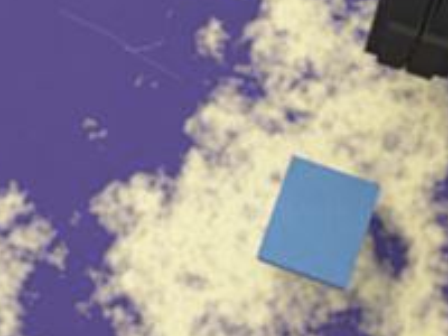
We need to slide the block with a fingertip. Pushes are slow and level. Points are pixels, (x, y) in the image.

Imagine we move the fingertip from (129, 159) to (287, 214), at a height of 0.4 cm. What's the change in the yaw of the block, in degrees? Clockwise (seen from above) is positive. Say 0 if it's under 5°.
0
